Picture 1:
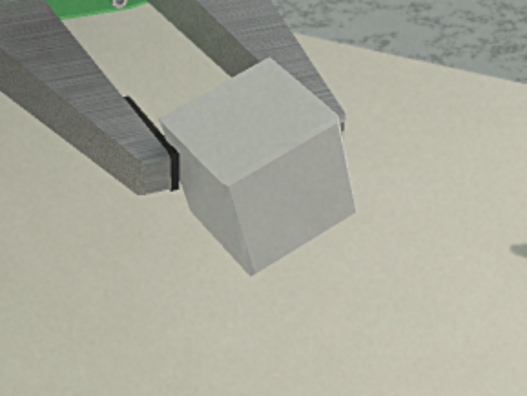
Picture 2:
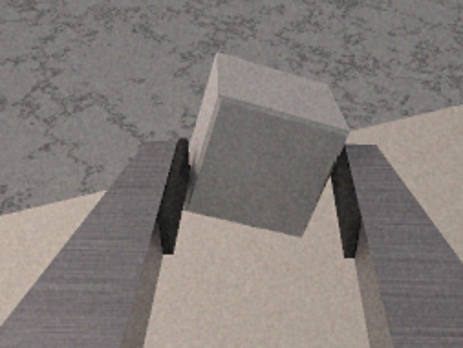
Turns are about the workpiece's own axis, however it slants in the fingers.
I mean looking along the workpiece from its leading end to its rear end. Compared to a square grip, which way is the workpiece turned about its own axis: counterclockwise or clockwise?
Counterclockwise
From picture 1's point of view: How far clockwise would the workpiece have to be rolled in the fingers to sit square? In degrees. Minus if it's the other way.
18
